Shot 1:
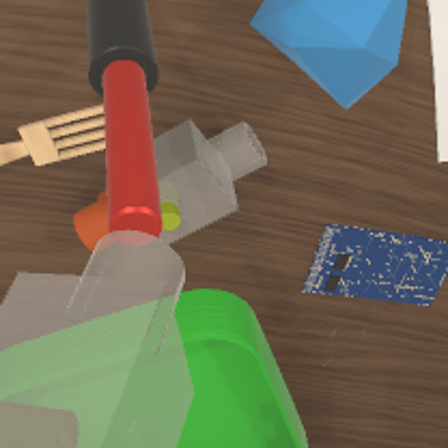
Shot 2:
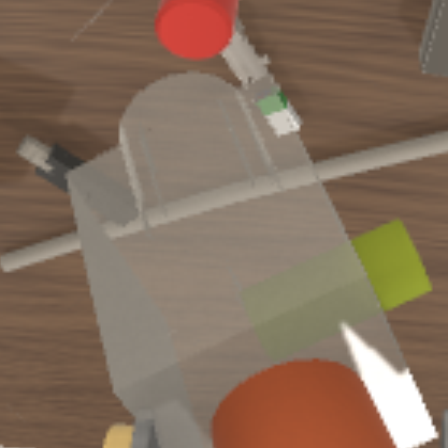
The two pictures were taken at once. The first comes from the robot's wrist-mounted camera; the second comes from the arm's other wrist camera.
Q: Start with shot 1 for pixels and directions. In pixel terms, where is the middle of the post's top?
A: [135, 229]

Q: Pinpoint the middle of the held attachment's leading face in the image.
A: [140, 263]

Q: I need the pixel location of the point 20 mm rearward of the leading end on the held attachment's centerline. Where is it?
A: [106, 343]

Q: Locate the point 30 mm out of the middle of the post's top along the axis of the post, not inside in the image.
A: [142, 340]

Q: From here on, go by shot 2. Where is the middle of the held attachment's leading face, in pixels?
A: [183, 126]

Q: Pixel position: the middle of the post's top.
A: [193, 31]

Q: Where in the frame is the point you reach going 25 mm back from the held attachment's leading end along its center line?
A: [225, 242]

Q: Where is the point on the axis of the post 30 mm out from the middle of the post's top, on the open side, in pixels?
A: [162, 168]

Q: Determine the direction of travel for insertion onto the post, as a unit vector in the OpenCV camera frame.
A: [0.03, -0.81, 0.58]

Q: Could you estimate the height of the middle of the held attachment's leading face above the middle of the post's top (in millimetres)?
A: 16

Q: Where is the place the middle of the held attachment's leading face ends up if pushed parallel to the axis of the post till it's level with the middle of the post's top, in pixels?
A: [197, 60]

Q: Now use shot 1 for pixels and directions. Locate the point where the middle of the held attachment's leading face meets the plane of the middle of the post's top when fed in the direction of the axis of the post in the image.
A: [136, 210]

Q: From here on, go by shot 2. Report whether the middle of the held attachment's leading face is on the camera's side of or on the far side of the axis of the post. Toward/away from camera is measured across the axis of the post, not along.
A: Far side

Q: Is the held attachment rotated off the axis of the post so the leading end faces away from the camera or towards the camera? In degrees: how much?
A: 8° away

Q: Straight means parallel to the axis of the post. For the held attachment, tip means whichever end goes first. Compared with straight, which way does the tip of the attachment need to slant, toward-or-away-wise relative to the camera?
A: Toward the camera

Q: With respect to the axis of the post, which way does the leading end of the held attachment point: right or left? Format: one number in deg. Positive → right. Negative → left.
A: -18

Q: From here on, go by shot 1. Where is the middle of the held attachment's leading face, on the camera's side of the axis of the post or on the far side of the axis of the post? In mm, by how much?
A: 5 mm to the camera's side

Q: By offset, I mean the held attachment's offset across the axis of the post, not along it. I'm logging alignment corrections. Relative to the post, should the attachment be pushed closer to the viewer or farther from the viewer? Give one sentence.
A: It should be pushed farther from the viewer.
